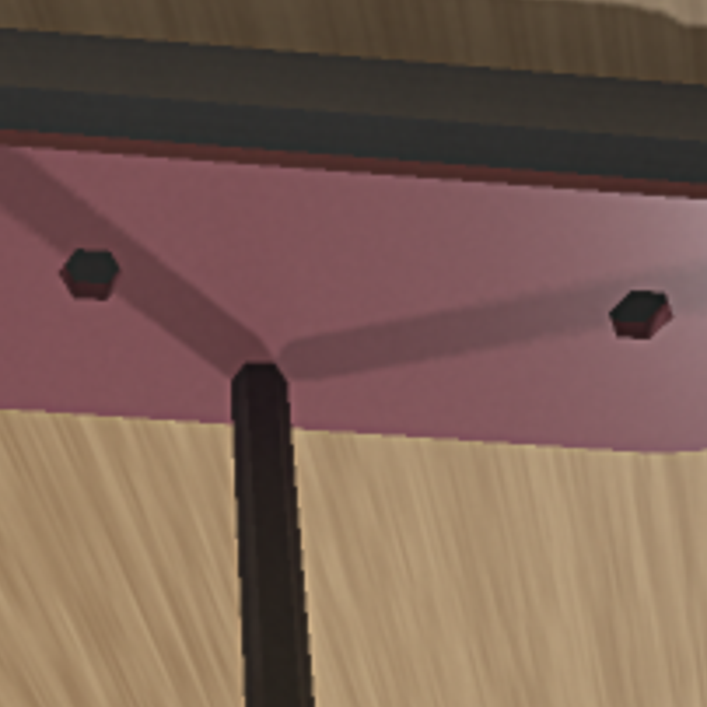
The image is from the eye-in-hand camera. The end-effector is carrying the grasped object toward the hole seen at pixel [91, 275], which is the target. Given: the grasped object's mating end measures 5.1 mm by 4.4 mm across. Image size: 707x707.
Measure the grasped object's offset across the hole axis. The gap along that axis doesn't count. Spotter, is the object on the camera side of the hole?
No
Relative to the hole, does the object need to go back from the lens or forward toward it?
Forward toward the lens, 9.9 mm.
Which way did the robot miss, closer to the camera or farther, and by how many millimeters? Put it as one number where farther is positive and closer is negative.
+9.9 mm
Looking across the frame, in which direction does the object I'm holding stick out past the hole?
To the right.
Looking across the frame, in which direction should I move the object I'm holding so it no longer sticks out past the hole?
To the left.
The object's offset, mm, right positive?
14.3 mm
